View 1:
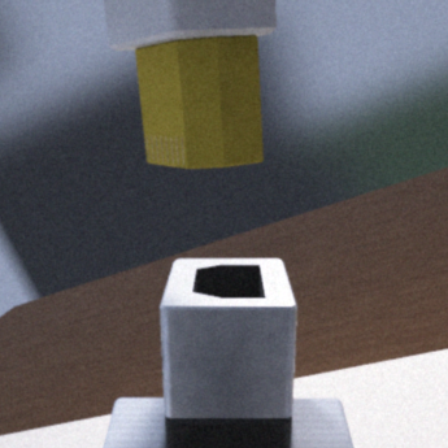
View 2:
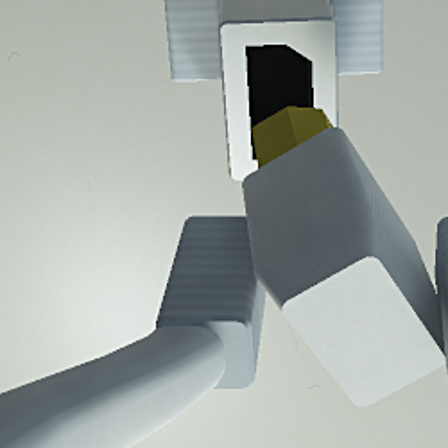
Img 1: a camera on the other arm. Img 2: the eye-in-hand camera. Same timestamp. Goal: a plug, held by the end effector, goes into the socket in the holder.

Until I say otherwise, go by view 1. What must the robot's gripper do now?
Swing the plug's back end 3.9° to the right, pivoting on its tip. Twist it 29.1° clockwise, as seen from its back end. Shift the plug 4.4 mm to the right and 1.7 mm toward the viewer. Then guide it straight in.
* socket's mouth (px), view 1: (228, 279)
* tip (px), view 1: (197, 162)
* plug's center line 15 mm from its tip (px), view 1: (188, 47)
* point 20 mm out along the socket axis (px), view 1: (228, 141)
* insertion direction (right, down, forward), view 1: [0.00, 0.92, 0.40]
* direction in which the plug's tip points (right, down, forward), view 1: [0.07, 0.91, 0.41]
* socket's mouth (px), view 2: (281, 103)
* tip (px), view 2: (315, 160)
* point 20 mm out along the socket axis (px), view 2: (286, 161)
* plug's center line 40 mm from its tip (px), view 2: (363, 325)
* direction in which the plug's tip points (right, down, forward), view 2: [-0.14, -0.50, 0.86]
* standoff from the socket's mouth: 17.1 mm
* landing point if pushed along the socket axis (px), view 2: (308, 111)
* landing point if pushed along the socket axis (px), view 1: (199, 277)
